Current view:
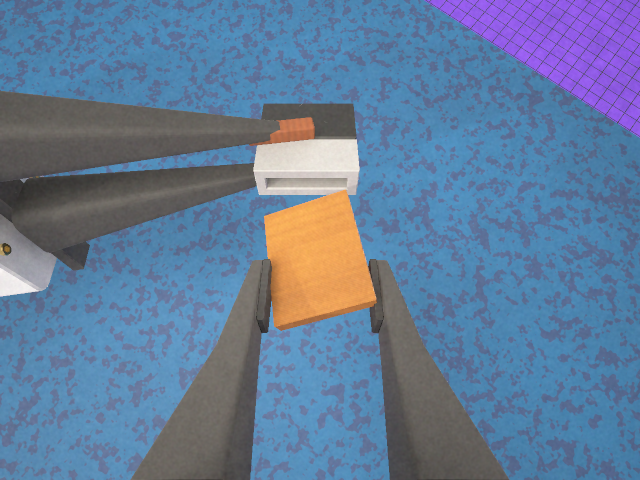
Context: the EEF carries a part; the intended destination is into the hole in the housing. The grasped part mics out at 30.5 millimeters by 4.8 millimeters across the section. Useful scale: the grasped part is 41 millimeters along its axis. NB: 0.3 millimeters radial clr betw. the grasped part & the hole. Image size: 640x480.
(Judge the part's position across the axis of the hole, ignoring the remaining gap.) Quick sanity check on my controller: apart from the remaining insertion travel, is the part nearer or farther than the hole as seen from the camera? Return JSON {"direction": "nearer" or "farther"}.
{"direction": "nearer"}

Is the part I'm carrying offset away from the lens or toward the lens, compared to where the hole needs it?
It's offset toward the lens.

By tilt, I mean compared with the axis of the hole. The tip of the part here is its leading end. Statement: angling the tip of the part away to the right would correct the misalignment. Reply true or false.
true

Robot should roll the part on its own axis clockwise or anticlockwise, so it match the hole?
clockwise

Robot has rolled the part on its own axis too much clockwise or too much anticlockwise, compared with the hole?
anticlockwise

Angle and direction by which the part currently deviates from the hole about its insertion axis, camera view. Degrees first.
17° counterclockwise

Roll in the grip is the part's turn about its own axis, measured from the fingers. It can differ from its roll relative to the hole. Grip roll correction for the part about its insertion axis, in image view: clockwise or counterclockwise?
clockwise

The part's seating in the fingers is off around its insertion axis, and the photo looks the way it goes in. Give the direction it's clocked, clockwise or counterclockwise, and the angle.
counterclockwise, 17°
